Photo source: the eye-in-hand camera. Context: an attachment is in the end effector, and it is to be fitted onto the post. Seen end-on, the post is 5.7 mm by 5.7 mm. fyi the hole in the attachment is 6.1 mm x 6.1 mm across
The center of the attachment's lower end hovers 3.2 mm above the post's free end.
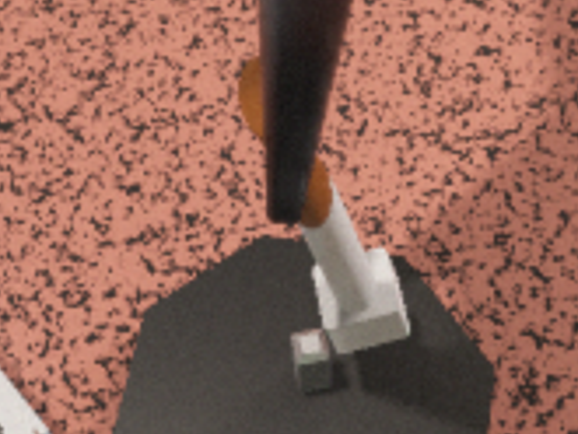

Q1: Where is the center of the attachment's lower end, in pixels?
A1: [367, 314]

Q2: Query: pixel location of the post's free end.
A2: [310, 343]

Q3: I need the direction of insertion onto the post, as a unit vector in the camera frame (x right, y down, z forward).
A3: [0.08, 0.49, 0.87]

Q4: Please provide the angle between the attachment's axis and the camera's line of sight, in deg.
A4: 32

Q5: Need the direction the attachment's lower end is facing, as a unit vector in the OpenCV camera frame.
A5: [0.31, 0.58, 0.76]

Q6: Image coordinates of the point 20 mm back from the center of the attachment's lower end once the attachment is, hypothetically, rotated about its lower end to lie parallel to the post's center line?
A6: [370, 264]

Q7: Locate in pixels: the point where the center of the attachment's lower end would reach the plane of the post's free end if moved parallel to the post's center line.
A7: [367, 321]

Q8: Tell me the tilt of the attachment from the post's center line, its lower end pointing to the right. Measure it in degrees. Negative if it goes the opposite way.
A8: 14

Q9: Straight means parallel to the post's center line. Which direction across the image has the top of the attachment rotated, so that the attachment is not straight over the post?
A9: Left

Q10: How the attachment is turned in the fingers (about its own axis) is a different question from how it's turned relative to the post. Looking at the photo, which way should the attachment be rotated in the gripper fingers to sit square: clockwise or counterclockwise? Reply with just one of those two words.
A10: clockwise

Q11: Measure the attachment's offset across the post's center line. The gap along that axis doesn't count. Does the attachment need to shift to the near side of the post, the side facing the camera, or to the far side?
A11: near

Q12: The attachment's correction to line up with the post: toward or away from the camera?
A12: Toward

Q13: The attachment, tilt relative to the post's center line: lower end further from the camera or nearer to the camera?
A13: Nearer

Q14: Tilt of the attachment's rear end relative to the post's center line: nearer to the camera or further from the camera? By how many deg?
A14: 7 degrees further

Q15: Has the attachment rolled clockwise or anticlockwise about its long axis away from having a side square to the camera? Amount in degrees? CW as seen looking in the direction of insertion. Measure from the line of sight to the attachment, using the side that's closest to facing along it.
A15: 11 degrees clockwise

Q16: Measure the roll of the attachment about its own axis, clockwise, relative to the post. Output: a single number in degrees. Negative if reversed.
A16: 2
